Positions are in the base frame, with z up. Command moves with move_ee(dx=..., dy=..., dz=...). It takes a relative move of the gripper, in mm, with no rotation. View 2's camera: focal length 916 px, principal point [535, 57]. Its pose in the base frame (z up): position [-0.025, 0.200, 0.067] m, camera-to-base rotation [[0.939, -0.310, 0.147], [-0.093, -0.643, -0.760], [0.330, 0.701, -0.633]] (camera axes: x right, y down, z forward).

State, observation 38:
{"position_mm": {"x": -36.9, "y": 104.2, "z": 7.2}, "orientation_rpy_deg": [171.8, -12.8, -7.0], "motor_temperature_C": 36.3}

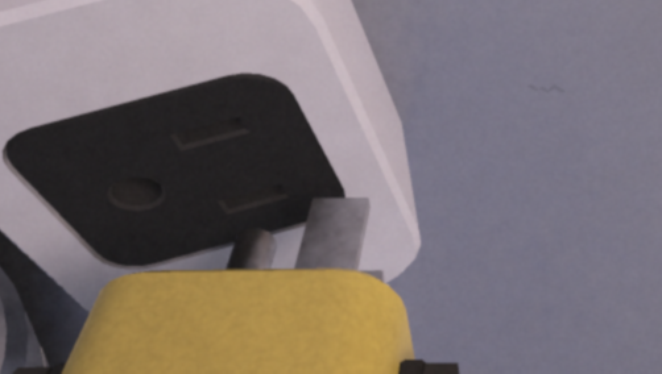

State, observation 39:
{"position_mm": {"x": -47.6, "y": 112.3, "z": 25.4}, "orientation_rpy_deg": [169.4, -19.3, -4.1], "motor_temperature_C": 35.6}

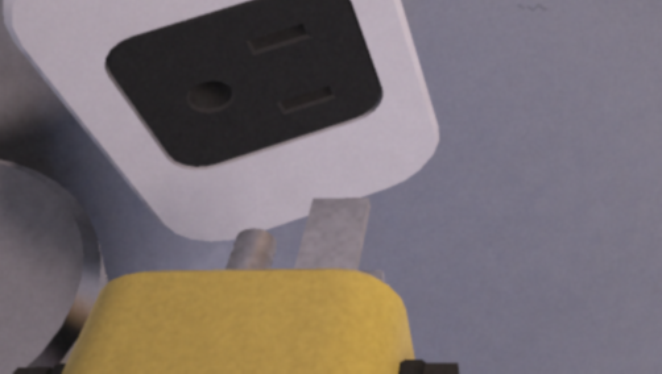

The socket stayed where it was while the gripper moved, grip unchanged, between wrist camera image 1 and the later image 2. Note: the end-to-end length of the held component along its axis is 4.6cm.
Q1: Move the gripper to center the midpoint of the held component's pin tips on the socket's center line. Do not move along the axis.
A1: move_ee(dx=-1.9, dy=3.0, dz=0.0)
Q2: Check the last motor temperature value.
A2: 35.6 C
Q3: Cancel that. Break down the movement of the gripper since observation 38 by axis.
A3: {"x": -10.7, "y": 8.1, "z": 18.2}
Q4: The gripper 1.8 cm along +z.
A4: move_ee(dx=0.0, dy=0.0, dz=18.0)
